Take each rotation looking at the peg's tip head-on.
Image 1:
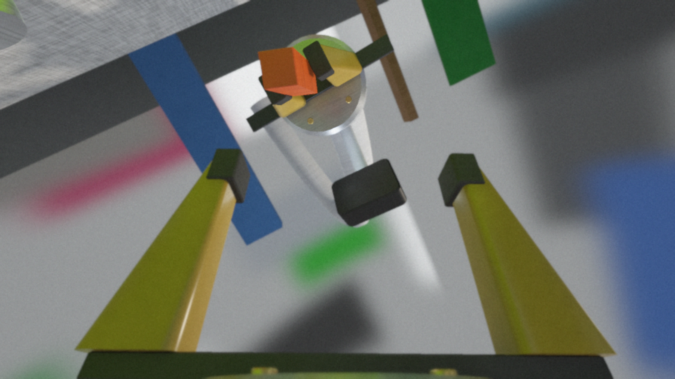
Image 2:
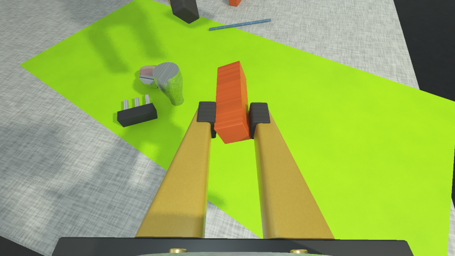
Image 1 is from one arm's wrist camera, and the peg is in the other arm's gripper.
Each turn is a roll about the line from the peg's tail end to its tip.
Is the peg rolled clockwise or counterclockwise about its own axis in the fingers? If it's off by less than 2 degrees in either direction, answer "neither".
Clockwise

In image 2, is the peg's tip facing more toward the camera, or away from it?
Away

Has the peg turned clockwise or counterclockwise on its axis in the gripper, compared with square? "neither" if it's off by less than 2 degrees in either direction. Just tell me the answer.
Clockwise
